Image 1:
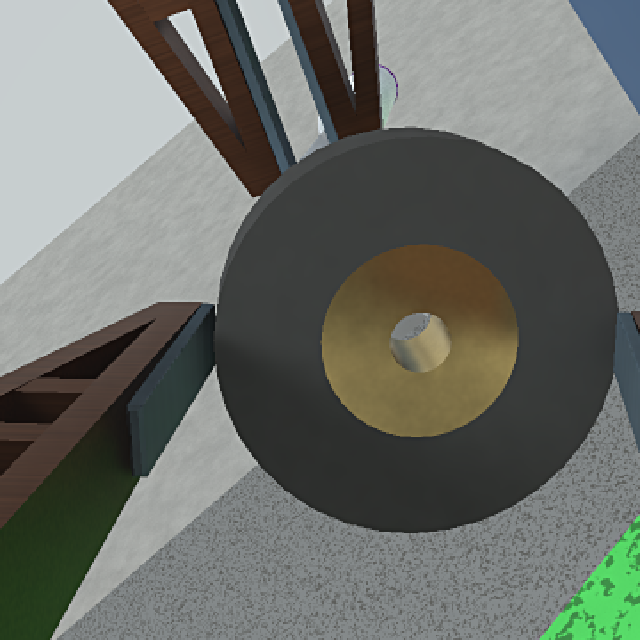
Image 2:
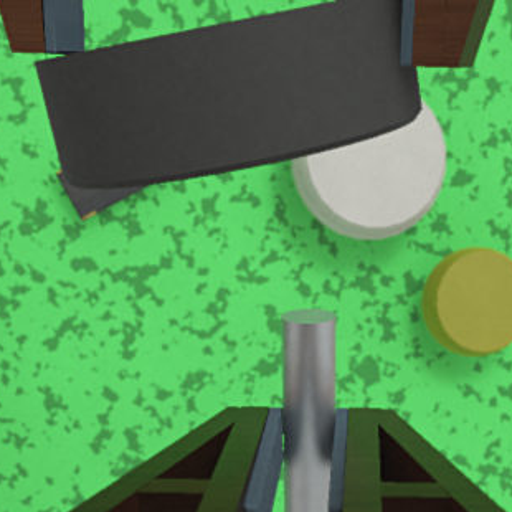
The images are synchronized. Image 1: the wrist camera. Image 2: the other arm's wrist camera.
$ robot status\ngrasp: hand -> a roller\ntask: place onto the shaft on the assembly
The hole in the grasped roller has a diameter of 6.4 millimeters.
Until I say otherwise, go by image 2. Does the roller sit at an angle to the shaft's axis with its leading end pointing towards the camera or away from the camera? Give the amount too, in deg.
1° towards
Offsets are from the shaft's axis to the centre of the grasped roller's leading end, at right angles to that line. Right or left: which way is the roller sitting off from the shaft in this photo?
left
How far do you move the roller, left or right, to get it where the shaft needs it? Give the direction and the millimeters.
7.1 mm right
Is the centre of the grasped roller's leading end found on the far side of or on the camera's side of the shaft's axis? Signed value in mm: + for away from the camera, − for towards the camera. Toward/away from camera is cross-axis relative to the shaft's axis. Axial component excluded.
15.5
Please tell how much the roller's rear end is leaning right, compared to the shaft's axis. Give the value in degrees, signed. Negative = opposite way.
-10
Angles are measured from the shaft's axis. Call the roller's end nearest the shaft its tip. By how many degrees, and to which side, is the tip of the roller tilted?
10° to the right
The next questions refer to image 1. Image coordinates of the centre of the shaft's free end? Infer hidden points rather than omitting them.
(307, 189)
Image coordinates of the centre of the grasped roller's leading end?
(403, 312)
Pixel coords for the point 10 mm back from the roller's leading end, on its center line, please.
(415, 333)
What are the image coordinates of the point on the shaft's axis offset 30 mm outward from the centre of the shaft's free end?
(273, 241)
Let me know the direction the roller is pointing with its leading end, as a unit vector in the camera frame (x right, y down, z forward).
[-0.12, -0.23, 0.97]
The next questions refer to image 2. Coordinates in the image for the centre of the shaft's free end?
(308, 316)
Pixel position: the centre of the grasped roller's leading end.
(243, 148)
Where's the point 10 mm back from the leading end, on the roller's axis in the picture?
(226, 59)
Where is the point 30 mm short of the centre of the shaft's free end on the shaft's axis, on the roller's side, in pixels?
(307, 21)
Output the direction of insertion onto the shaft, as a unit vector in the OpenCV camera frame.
[0.02, 0.93, 0.38]
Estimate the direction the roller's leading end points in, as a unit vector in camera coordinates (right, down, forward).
[0.18, 0.91, 0.36]
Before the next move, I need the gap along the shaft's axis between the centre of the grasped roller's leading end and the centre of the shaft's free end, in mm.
16.0
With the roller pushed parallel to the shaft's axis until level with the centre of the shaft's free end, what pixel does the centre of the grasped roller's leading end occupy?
(247, 283)
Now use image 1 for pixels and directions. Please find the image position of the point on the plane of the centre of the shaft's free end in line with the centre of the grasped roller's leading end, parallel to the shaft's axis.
(408, 278)
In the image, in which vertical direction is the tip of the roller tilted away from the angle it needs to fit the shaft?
Down
